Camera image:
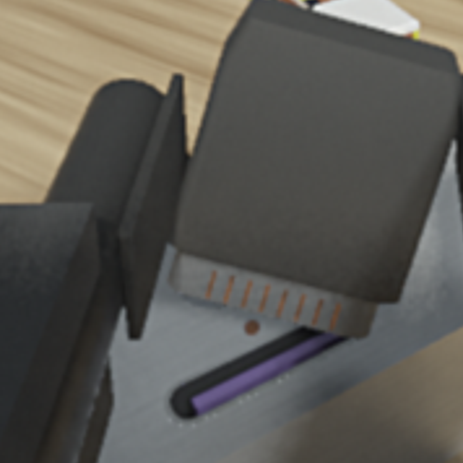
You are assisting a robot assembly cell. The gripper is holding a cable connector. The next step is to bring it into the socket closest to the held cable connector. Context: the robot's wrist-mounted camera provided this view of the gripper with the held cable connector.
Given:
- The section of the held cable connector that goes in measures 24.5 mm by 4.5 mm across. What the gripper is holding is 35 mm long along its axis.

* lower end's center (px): [269, 305]
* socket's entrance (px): [271, 359]
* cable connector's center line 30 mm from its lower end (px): [342, 72]
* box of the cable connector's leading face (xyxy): [168, 270, 369, 340]
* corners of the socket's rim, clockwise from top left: [164, 393], [349, 301], [370, 328], [180, 426]
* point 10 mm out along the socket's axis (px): [268, 293]
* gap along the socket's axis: 8.1 mm
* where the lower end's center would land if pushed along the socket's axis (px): [271, 358]
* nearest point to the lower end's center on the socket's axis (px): [269, 305]
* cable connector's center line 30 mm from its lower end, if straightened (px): [260, 83]
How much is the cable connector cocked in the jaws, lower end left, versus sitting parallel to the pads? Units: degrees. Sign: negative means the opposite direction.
16.9
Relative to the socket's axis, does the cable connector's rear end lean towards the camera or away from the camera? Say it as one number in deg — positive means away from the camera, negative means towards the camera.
7.2
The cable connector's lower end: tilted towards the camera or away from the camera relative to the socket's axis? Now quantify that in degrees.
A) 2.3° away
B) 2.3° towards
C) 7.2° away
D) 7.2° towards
D
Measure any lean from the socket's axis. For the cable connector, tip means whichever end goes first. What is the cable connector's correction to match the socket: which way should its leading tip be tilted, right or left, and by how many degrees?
Right, 18.0 degrees
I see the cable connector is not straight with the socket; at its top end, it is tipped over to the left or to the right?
It is tipped to the right.
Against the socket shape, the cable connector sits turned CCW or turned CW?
CW
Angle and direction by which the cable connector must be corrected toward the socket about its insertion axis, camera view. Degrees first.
32.2° counterclockwise
